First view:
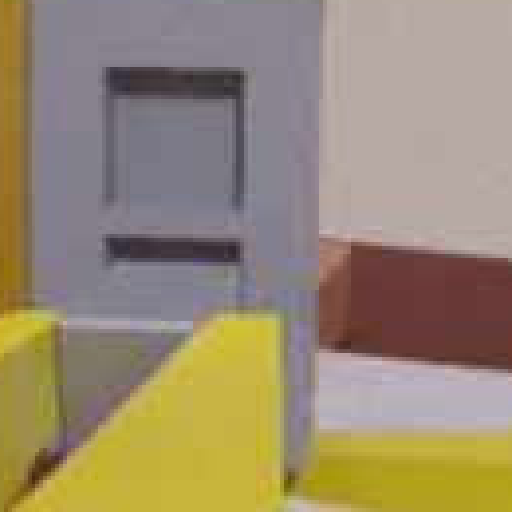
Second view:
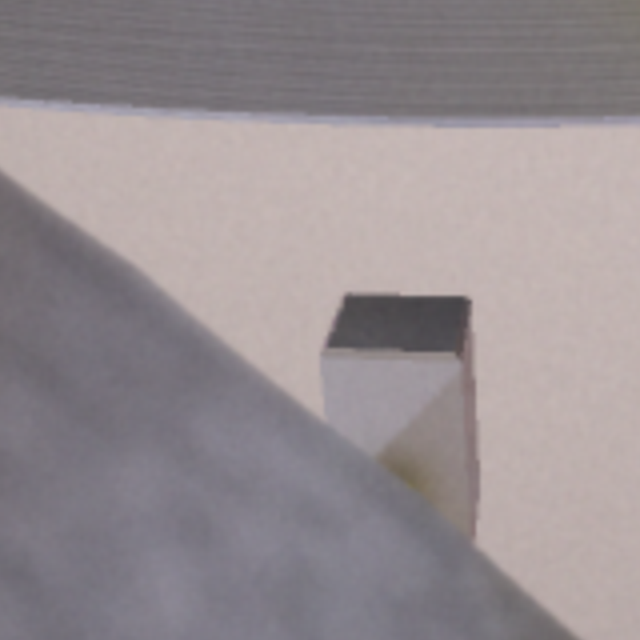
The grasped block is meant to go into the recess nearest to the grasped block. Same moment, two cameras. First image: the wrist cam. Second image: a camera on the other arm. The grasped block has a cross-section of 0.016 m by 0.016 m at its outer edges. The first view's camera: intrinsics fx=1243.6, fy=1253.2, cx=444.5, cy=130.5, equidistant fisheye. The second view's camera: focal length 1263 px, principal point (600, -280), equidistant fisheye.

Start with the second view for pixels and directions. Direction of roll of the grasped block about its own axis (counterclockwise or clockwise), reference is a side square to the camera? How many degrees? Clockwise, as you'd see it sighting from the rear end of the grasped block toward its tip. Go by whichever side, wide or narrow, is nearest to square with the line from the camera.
counterclockwise, 8.8 deg
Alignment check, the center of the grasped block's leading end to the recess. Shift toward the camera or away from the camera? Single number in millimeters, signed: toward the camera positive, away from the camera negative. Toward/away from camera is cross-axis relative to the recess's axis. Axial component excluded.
-6.0
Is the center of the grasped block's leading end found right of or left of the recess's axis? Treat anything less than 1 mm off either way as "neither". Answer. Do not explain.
left
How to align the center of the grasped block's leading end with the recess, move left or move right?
right
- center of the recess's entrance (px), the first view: (172, 307)
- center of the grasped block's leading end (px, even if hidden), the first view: (180, 322)
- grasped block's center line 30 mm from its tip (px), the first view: (129, 393)
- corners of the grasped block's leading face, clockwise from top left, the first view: (125, 265), (234, 268), (236, 377), (128, 373)
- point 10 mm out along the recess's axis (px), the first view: (159, 323)
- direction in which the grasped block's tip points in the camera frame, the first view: [-0.02, -0.10, 0.99]
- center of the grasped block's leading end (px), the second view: (398, 321)
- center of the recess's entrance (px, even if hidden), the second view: (440, 74)
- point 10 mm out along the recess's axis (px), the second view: (443, 155)
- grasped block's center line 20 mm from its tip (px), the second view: (407, 459)
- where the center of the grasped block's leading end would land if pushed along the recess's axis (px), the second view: (386, 91)
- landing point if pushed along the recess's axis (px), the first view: (215, 273)
